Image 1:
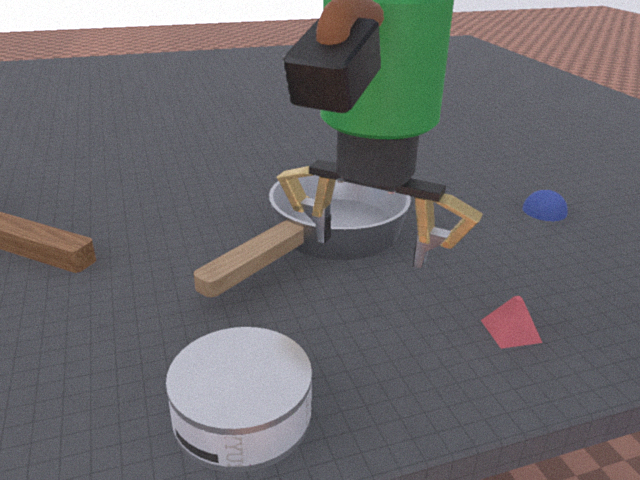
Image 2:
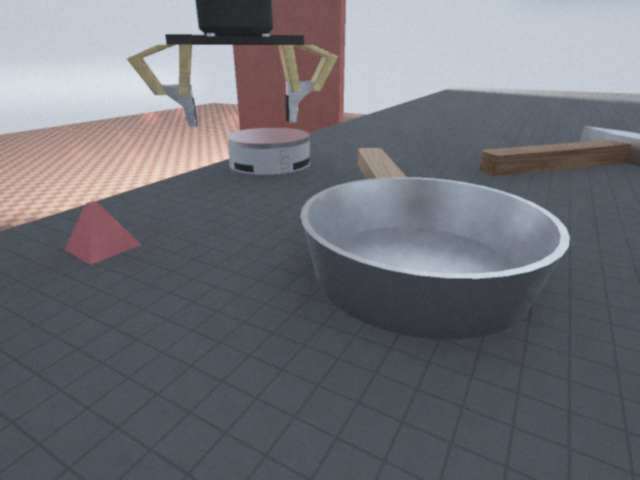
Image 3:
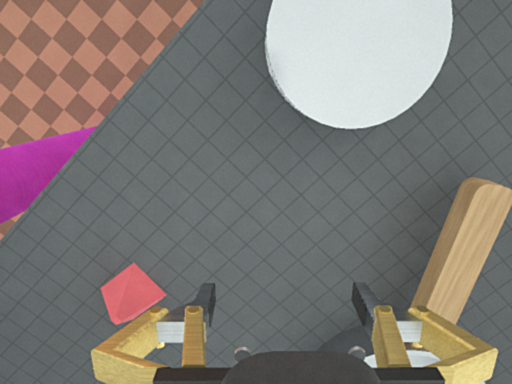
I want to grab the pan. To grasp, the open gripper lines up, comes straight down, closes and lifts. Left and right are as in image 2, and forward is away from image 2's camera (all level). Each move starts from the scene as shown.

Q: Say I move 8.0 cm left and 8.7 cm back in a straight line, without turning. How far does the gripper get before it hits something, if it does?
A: All the way

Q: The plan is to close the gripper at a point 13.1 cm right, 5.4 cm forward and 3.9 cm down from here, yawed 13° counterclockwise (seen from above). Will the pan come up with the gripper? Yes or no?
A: No
